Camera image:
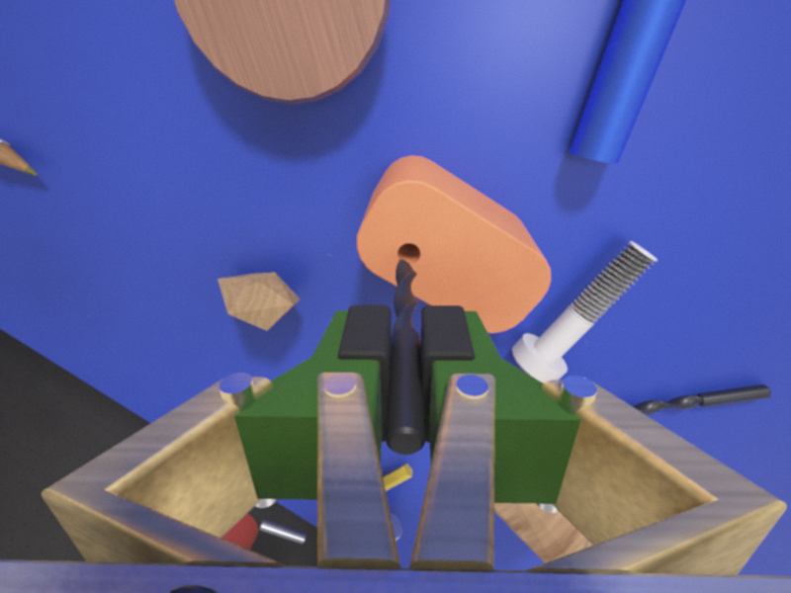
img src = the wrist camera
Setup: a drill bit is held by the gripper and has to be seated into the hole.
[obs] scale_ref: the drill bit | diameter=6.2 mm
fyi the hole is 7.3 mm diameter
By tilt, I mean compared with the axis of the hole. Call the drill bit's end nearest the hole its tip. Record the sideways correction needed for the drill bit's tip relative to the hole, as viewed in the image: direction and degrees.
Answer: Right, 2°
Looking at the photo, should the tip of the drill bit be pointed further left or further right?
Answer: It should be pointed further right.
